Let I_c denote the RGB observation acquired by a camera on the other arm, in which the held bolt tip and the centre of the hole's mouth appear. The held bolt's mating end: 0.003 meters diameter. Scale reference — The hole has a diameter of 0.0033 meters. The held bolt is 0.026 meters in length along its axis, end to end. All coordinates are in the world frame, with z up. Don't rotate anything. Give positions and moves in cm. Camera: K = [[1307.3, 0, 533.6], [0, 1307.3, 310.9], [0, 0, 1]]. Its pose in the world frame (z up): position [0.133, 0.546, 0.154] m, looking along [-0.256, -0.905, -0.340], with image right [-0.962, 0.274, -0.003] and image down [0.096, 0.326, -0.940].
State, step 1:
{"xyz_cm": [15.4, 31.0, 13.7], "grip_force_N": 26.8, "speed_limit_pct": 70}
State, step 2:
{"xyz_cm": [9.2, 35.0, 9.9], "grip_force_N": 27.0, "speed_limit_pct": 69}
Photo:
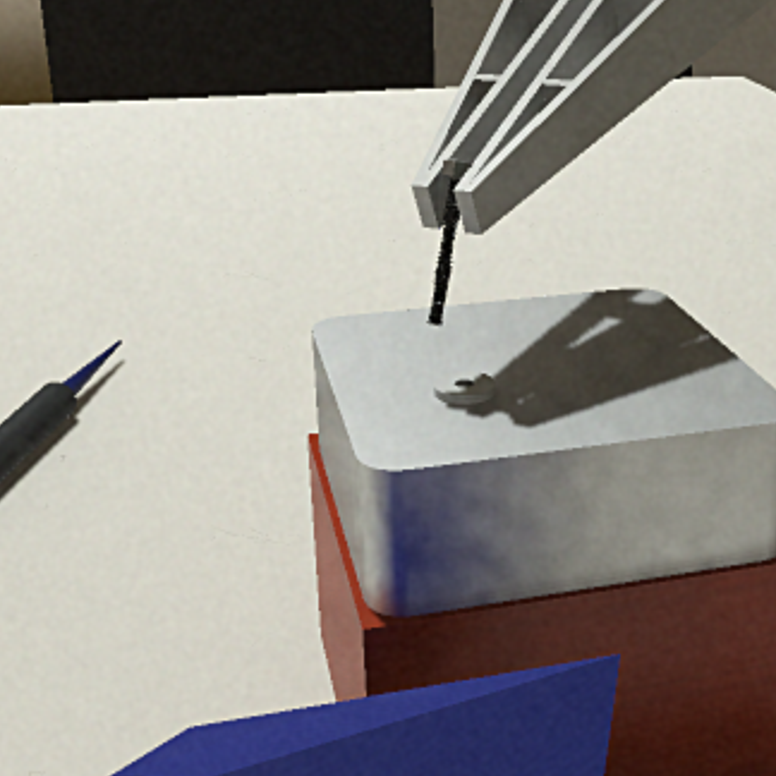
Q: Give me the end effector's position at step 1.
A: [15.4, 31.0, 13.7]
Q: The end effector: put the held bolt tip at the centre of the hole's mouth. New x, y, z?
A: [8.8, 35.1, 8.9]
